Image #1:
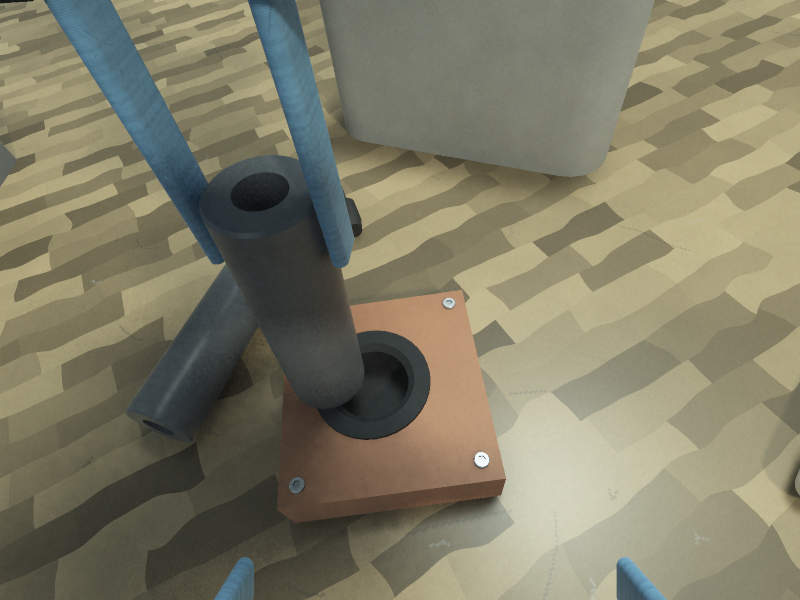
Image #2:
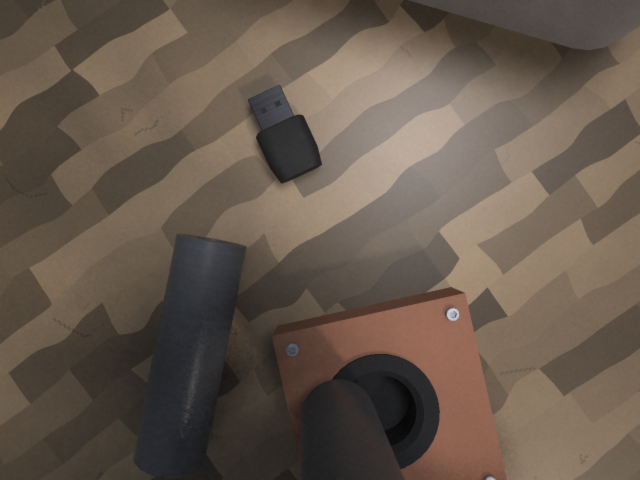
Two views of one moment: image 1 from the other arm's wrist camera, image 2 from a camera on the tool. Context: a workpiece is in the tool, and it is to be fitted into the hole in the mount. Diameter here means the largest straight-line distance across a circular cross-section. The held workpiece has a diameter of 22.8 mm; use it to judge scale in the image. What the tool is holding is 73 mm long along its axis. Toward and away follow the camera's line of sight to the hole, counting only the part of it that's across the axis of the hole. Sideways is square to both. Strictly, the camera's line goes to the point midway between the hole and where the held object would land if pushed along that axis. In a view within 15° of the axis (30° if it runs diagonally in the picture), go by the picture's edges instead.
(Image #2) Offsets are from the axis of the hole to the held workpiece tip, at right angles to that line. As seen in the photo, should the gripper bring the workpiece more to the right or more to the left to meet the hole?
It should bring it more to the right.

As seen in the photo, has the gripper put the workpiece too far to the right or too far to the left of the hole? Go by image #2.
It has put it too far to the left.

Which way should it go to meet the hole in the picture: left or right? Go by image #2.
Right

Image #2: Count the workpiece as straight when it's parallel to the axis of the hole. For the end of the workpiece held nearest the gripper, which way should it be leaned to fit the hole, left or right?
left

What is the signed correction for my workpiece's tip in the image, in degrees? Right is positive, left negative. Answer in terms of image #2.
3°

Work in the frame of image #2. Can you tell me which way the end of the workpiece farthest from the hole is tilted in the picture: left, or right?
Right

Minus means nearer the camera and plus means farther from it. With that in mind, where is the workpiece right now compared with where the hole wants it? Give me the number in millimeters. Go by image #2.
-3 mm

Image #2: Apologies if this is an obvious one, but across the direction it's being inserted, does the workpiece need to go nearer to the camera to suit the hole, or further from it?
further
